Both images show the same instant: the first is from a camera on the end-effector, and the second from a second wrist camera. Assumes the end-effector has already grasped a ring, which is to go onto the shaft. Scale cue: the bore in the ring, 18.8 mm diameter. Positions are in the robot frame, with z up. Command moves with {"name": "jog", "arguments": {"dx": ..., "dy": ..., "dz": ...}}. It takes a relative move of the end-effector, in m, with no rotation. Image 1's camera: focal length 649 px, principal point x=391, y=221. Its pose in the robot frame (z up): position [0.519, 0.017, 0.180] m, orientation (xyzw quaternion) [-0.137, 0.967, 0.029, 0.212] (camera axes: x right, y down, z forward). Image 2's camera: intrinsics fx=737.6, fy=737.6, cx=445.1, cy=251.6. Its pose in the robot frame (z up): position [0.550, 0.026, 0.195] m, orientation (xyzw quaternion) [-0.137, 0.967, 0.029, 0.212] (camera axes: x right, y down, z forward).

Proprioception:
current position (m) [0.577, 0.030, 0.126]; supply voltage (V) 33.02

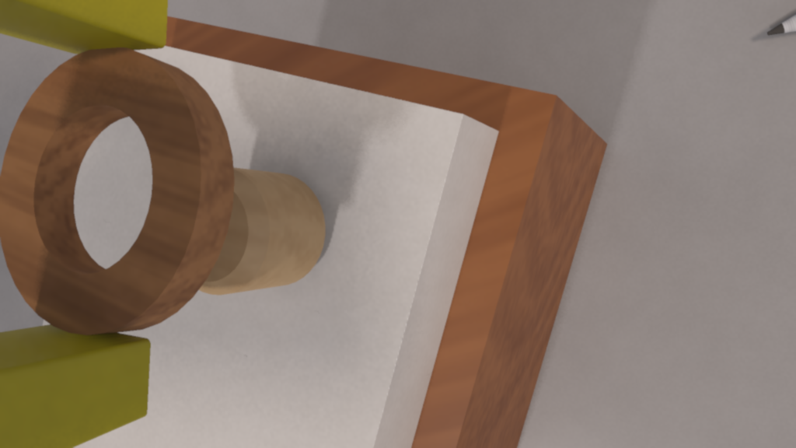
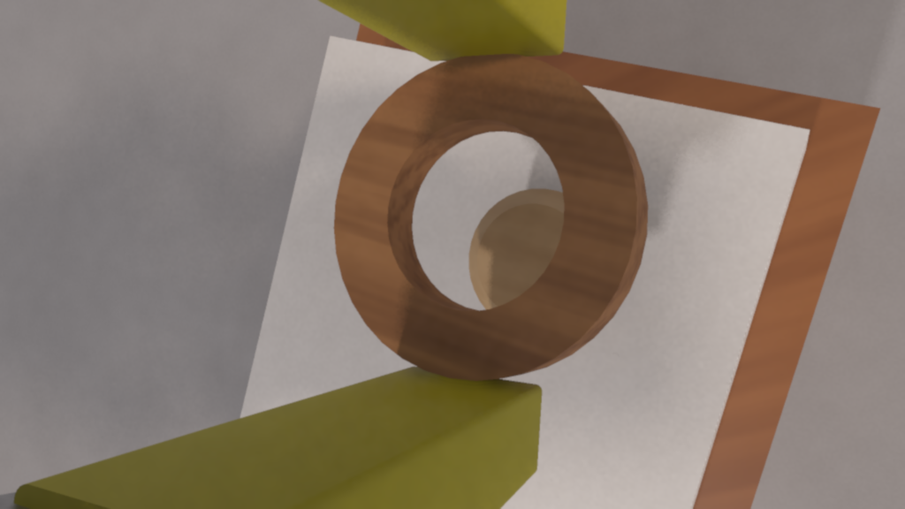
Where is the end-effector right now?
[0.577, 0.030, 0.126]
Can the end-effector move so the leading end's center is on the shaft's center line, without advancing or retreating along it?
{"name": "jog", "arguments": {"dx": -0.001, "dy": 0.004, "dz": 0.000}}
